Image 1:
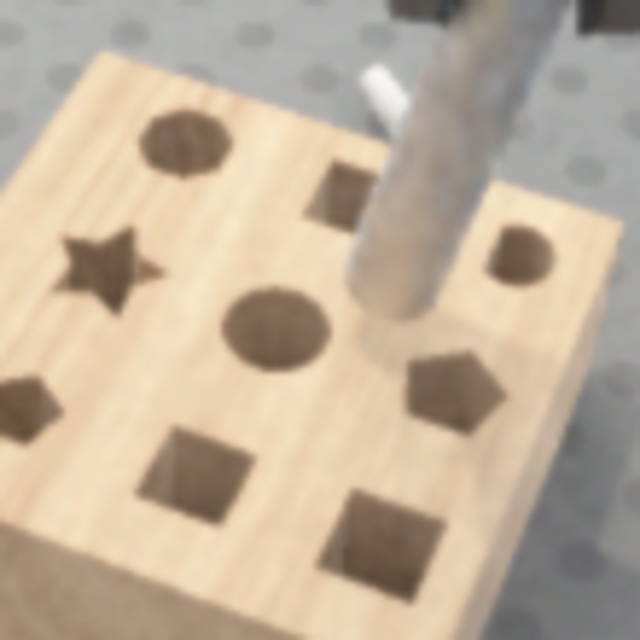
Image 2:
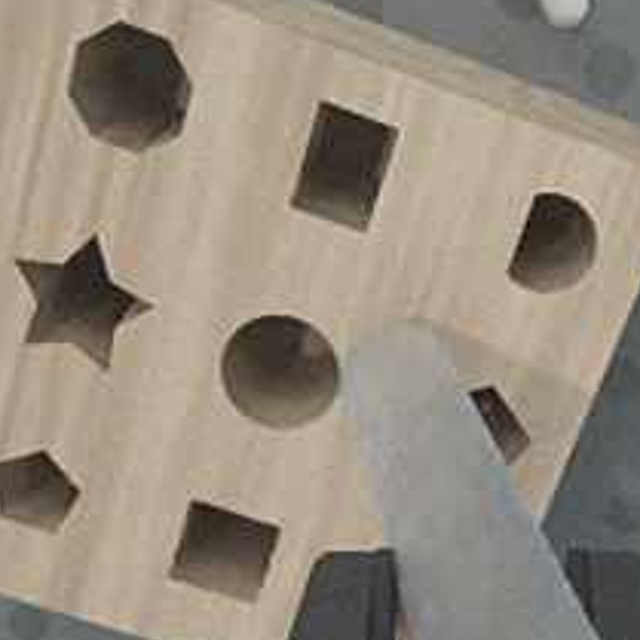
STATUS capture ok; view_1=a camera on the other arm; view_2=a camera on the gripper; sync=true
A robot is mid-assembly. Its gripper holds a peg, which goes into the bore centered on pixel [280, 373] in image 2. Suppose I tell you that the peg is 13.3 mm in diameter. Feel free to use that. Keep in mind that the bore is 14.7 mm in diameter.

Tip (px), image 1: (391, 281)
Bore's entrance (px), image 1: (276, 328)
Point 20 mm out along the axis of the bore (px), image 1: (282, 229)
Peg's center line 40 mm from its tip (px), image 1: (479, 69)
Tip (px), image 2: (396, 379)
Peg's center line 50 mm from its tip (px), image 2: (470, 561)
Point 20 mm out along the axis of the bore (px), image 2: (258, 431)
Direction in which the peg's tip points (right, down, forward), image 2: [-0.18, -0.47, 0.87]
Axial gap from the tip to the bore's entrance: 8.7 mm
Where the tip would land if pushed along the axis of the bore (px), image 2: (400, 356)
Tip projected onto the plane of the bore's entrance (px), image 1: (386, 323)
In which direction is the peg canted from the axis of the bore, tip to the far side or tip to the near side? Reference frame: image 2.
Far side
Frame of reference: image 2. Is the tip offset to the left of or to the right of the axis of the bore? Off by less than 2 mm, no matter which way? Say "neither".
Right
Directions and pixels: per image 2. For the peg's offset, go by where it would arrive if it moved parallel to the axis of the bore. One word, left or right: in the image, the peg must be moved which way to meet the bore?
left
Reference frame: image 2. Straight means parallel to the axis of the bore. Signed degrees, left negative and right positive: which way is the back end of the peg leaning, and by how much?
+10°
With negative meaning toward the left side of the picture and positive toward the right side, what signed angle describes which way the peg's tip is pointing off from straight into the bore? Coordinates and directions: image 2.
-10°
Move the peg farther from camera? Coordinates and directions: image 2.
Yes
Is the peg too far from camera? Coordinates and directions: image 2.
No
